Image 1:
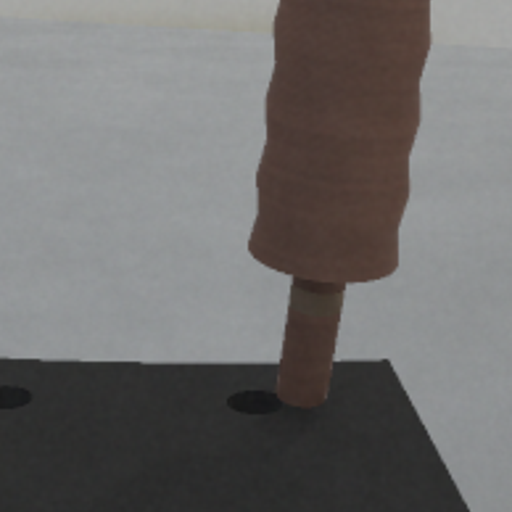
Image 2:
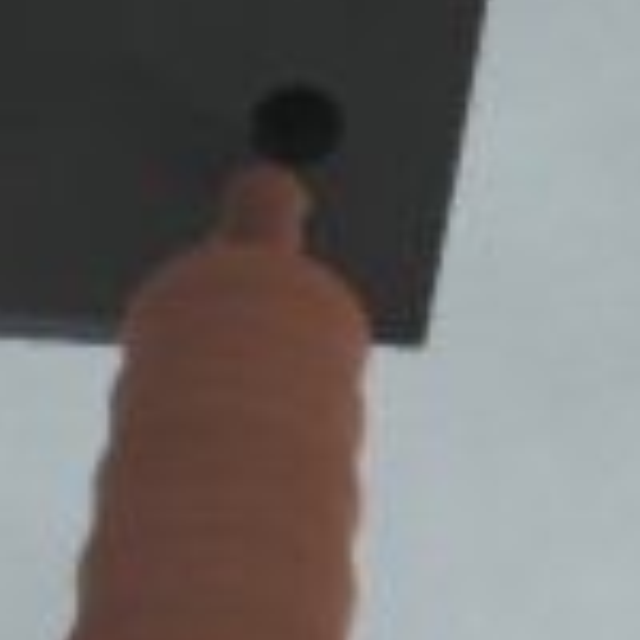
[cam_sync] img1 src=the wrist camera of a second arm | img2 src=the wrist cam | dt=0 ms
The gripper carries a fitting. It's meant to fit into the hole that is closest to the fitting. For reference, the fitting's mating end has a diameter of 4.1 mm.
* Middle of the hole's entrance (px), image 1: [255, 402]
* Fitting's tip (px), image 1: [301, 395]
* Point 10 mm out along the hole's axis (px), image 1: [260, 286]
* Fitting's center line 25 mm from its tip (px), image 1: [345, 87]
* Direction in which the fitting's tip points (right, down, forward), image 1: [-0.09, 0.99, 0.14]
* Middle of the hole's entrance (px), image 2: [297, 127]
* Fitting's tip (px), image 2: [262, 195]
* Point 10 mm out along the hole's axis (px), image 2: [306, 228]
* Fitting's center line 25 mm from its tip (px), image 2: [223, 527]
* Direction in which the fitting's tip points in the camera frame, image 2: [0.12, -0.40, 0.91]
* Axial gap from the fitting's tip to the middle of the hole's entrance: 1 mm
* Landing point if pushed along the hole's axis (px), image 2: [262, 184]
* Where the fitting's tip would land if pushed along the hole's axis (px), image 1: [300, 408]
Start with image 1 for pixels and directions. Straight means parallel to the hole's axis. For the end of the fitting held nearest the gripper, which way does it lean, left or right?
right
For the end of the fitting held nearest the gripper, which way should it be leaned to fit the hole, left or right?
left
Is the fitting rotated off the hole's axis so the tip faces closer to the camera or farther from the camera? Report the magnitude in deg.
Farther, 4°
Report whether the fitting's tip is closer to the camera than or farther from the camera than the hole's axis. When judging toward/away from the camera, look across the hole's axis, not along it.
Closer
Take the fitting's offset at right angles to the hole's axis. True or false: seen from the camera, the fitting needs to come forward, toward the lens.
False
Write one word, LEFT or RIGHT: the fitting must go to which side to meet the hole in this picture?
LEFT
